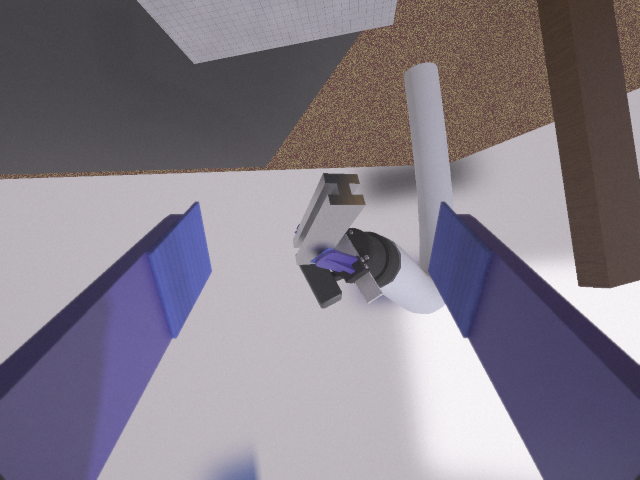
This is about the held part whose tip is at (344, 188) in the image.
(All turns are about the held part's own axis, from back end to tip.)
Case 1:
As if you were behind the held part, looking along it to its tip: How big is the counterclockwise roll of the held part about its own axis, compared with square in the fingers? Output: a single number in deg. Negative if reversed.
16
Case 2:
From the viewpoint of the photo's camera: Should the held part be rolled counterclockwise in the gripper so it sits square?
Yes
